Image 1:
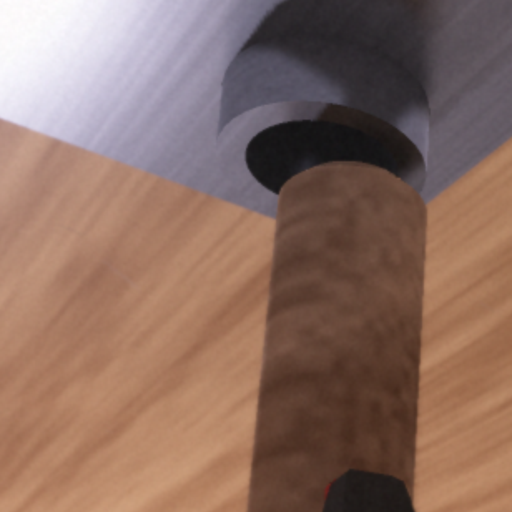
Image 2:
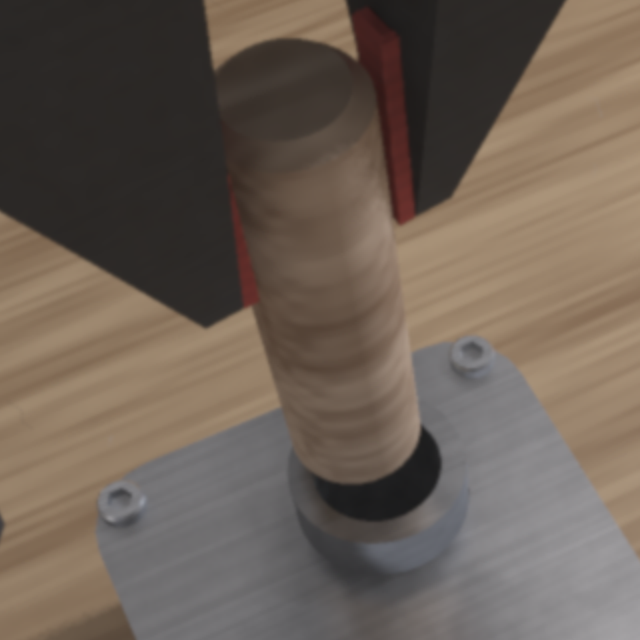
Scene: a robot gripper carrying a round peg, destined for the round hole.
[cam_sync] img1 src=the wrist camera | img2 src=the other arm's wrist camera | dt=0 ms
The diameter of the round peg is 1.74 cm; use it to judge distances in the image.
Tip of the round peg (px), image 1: [354, 195]
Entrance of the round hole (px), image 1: [322, 166]
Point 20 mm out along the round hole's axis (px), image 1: [310, 318]
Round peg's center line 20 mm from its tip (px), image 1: [343, 345]
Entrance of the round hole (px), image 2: [376, 465]
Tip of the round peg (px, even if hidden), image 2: [357, 435]
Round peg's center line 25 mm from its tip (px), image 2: [333, 324]
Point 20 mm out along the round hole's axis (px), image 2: [361, 379]
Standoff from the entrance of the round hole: 2.7 mm
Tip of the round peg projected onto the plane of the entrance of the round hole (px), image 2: [359, 446]
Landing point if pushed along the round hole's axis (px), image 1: [355, 175]
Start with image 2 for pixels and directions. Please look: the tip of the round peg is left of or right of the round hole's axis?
Left
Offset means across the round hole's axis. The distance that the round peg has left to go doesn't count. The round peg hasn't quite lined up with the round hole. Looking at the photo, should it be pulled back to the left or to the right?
It should be pulled back to the right.
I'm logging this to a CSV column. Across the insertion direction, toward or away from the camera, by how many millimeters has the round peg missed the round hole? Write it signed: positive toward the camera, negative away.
-3.6
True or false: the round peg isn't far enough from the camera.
False
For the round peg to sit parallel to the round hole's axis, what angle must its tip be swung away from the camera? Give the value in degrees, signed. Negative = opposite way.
-1
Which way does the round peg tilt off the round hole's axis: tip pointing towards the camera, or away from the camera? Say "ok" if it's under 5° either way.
ok
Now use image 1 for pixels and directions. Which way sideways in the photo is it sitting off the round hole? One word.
right
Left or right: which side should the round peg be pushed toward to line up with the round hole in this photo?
left
